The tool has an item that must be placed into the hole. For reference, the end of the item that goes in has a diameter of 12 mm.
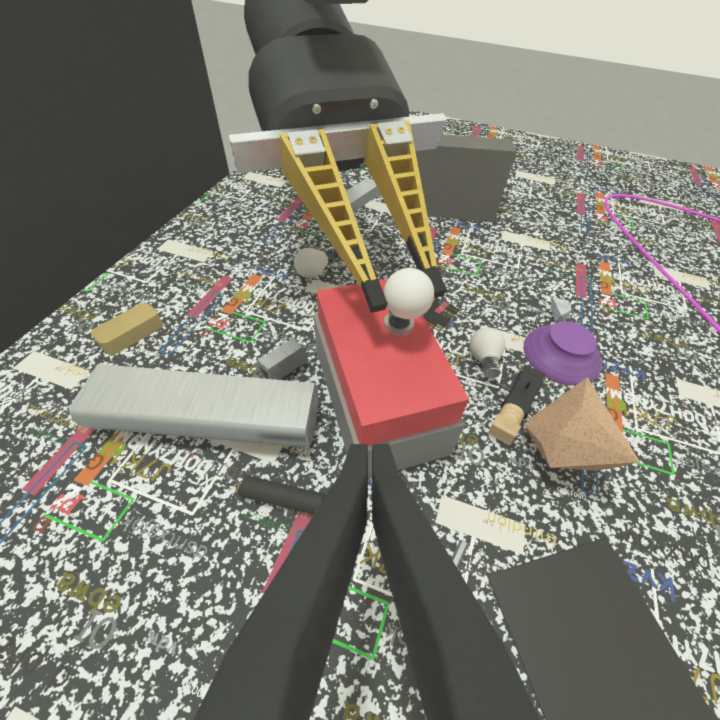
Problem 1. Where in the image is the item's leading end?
(396, 307)
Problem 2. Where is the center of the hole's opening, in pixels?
(399, 320)
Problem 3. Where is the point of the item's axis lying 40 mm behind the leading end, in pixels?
(415, 286)
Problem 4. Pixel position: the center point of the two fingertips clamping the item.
(409, 301)
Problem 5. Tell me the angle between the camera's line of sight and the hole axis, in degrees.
45.4°
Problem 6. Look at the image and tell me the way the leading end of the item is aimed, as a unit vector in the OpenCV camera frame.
[-0.16, 0.14, 0.98]
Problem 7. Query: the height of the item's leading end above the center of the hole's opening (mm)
6.1 mm
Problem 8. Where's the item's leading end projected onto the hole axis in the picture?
(400, 313)
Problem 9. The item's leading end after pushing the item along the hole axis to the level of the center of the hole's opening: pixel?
(395, 314)
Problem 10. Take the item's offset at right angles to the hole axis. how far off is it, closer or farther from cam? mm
farther, 4.7 mm
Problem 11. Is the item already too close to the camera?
No
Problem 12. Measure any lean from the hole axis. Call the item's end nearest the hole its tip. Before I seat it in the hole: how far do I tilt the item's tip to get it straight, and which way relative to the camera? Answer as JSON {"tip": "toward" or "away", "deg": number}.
{"tip": "toward", "deg": 30.2}
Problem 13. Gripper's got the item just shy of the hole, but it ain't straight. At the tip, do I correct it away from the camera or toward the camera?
Toward
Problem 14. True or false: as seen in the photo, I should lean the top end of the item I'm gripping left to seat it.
True
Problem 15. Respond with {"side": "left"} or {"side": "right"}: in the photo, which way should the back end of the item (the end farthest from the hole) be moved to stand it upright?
{"side": "left"}
